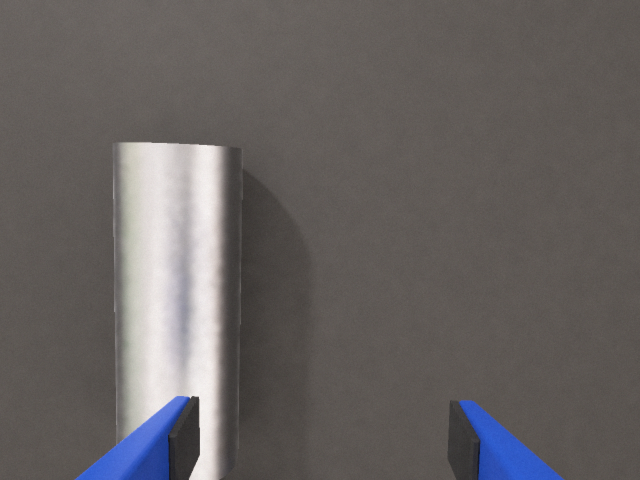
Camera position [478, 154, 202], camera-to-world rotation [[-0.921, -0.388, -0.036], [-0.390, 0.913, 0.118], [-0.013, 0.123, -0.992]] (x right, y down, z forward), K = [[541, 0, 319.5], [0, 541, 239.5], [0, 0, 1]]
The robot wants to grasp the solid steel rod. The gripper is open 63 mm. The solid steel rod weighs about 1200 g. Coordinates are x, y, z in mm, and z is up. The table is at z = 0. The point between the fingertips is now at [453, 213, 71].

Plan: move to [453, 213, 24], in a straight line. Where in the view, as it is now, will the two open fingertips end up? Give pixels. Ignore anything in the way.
[232, 361] and [417, 364]

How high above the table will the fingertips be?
24 mm

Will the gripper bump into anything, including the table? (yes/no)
yes
